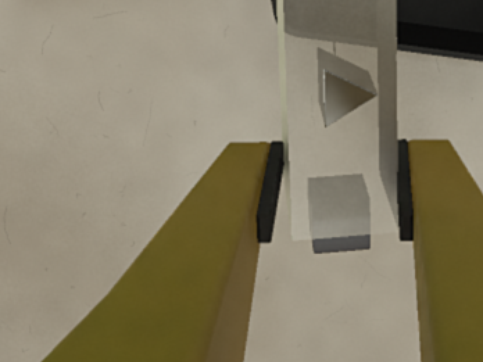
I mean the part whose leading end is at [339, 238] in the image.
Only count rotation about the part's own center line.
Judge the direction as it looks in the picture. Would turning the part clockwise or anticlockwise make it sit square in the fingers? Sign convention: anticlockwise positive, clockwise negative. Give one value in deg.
-8
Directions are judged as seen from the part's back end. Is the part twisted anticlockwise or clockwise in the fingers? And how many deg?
8° anticlockwise
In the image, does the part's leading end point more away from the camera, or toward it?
away
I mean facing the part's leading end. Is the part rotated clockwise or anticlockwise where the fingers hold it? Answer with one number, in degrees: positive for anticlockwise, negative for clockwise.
-8
